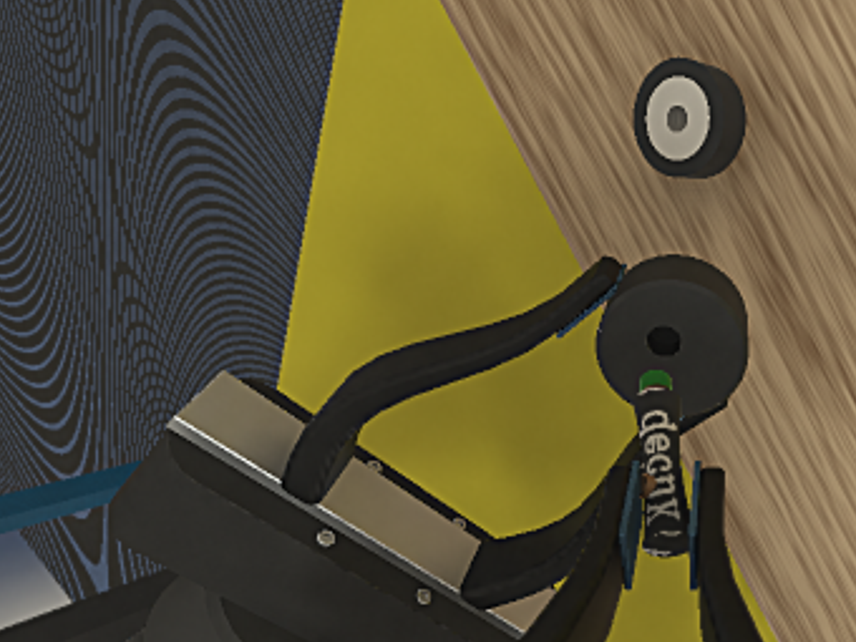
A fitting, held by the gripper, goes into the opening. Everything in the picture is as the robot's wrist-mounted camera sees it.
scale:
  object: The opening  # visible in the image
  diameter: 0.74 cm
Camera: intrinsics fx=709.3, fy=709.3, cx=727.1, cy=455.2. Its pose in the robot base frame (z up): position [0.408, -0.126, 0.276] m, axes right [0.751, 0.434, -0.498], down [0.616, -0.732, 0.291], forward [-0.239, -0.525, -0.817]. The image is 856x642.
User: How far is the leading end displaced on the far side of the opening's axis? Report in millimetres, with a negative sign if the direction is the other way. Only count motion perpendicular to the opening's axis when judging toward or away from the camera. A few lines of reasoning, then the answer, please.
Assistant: Leading end at (655, 379), opening at (664, 342)
Gap along the axis ≈ 12.7 mm
Pushed straight in, it lands at (660, 351)
Its miss has a component of 10.0 px further from the camera
Scale that way ≈ 4.08 px/mm
Offset = 10.0 / 4.08 = 2.5 mm
Final answer: 2.5

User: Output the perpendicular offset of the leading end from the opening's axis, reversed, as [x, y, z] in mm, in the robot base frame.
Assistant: [-0.1, 2.5, 0.1]

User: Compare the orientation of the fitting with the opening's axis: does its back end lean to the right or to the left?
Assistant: Right

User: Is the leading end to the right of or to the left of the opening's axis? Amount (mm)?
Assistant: 0.4 mm left

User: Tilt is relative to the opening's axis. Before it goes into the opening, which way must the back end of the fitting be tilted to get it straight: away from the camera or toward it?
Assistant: The back end must be tilted 18° toward the camera.

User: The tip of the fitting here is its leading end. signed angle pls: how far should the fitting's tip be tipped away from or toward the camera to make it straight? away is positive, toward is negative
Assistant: +18°

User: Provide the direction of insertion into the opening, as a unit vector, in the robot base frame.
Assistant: [-0.54, 0.00, -0.84]

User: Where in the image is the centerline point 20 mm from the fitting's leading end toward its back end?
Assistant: (662, 459)

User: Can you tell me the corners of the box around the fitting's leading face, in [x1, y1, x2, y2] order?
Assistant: [639, 369, 670, 390]

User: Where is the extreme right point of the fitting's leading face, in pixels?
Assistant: (670, 380)

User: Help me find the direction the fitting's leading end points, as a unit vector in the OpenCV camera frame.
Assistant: [-0.13, -0.81, 0.57]

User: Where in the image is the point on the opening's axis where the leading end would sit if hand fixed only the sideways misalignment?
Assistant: (658, 370)
